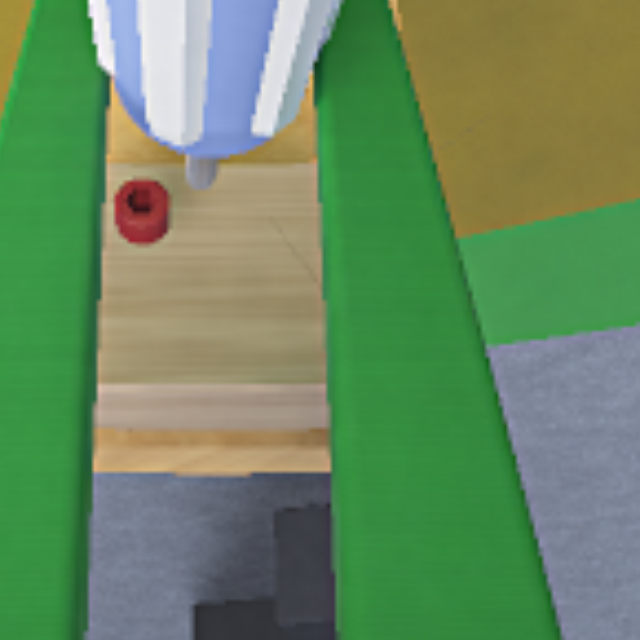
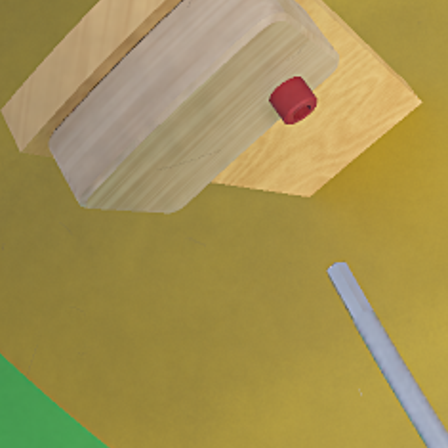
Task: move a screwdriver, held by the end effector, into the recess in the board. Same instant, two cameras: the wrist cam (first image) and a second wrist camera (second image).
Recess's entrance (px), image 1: (141, 200)
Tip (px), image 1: (200, 175)
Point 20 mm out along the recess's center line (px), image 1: (136, 119)
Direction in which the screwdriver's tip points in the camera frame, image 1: [-0.02, 0.30, 0.95]
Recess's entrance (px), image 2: (302, 112)
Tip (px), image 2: (335, 267)
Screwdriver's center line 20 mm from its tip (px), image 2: (395, 370)
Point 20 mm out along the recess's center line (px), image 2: (364, 196)
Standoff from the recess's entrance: 28.8 mm
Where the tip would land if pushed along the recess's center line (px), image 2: (238, 131)
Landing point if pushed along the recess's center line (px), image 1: (202, 289)
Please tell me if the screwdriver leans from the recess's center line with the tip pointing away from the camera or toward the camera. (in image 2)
Away
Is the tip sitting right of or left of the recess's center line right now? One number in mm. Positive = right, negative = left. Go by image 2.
-11.1
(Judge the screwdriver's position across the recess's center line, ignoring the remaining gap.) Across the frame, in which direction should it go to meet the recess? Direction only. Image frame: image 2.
right
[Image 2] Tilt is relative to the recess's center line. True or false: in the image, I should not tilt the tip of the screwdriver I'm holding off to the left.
False
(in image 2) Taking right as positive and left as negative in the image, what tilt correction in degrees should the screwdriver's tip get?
-5.9°
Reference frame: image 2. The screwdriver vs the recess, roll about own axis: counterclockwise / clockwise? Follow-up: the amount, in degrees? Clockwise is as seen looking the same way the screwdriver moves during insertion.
Can't tell exactly from this view: somewhere between 31.0 deg clockwise and 8.0 deg counterclockwise. I'd look again from closer, or from another side.
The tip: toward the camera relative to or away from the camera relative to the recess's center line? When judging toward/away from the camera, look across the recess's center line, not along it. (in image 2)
Toward
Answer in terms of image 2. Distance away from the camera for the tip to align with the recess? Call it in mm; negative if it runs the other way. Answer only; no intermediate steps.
11.4
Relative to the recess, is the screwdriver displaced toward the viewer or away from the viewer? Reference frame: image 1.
Toward the viewer
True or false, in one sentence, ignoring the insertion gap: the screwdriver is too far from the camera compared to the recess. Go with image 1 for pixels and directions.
False, it is not too far from the camera.
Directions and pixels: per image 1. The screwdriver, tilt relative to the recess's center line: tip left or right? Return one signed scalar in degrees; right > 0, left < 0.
-0.3
